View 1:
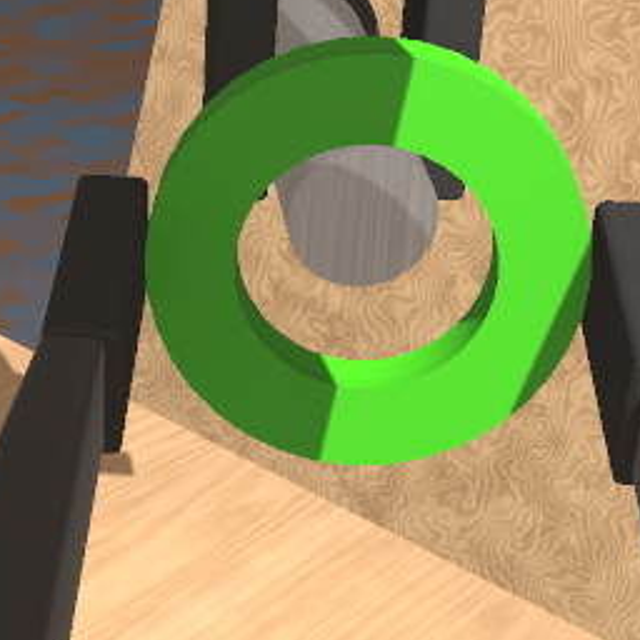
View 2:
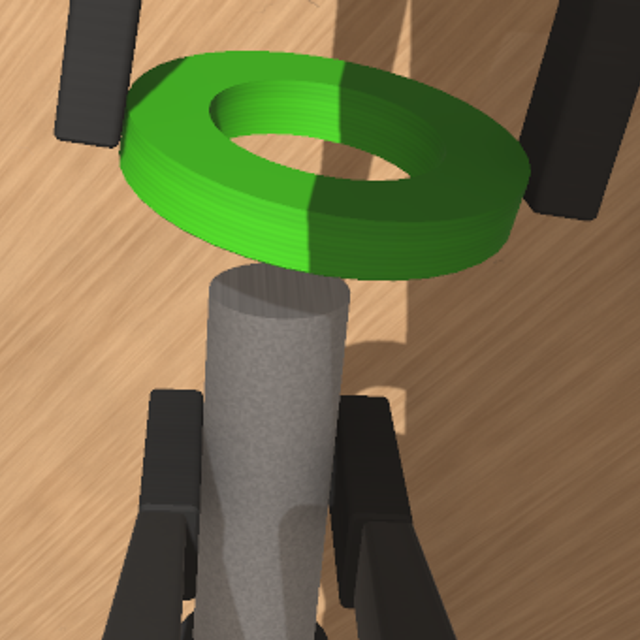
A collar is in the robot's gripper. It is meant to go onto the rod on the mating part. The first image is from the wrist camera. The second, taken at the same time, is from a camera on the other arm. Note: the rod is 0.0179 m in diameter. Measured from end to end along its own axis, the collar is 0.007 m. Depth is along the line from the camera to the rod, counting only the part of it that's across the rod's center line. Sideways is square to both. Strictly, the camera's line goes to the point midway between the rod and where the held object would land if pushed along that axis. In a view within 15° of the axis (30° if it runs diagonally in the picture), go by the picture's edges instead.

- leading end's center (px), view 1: (364, 245)
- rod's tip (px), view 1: (363, 219)
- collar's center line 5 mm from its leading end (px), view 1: (365, 263)
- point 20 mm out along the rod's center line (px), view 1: (392, 302)
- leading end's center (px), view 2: (313, 183)
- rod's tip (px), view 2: (279, 289)
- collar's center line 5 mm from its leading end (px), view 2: (323, 143)
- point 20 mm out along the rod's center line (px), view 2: (291, 133)
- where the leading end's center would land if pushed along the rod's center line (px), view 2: (302, 304)
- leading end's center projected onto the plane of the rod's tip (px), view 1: (343, 184)

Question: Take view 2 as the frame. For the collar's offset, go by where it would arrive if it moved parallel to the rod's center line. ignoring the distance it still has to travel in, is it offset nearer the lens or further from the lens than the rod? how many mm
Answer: nearer the lens, 4.4 mm

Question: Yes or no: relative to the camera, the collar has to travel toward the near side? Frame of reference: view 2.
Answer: No

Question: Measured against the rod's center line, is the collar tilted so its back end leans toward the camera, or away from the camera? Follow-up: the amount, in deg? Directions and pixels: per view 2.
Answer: 4.7° toward

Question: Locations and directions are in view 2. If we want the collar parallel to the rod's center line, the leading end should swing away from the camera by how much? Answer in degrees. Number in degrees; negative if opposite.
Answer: -4.7

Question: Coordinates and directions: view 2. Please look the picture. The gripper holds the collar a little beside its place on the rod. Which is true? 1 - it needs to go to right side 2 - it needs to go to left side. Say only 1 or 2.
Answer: 2
